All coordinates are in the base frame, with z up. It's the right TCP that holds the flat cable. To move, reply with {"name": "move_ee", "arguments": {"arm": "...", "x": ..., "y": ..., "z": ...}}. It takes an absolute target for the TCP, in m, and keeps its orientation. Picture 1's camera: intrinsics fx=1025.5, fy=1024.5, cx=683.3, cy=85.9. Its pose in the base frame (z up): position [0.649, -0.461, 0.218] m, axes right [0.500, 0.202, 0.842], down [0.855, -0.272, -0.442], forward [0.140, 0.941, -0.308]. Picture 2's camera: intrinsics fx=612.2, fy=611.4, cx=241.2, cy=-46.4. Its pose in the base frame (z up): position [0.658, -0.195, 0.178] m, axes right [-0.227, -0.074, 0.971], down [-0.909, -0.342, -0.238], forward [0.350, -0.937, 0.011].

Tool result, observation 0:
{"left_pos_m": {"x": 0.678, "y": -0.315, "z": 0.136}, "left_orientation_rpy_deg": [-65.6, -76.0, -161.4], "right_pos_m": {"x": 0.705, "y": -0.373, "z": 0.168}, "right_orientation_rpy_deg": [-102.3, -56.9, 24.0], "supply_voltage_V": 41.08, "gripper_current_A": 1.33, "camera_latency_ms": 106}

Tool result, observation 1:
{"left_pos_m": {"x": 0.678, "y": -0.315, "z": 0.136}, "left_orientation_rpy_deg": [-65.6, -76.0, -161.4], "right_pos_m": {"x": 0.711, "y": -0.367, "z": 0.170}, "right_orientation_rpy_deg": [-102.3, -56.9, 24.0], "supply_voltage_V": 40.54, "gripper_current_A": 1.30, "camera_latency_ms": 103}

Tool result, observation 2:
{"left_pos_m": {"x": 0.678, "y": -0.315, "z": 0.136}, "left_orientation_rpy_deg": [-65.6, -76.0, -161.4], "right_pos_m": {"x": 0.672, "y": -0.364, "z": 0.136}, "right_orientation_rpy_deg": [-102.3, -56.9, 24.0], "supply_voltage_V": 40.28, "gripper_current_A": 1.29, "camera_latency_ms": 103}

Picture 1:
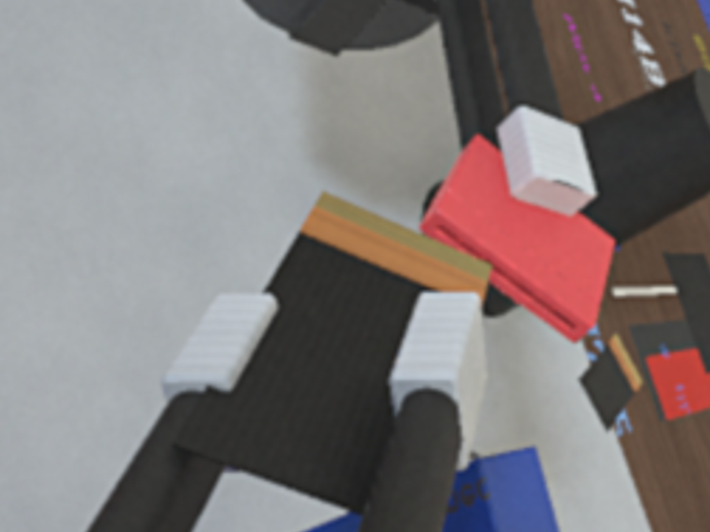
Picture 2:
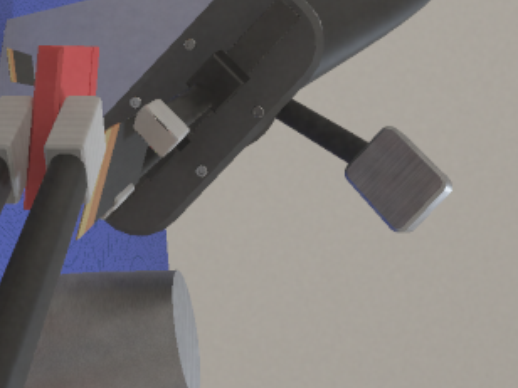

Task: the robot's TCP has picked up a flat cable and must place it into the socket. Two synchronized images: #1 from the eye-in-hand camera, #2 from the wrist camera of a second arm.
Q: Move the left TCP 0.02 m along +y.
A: {"name": "move_ee", "arguments": {"arm": "left", "x": 0.678, "y": -0.295, "z": 0.136}}

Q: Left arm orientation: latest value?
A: [-65.6, -76.0, -161.4]
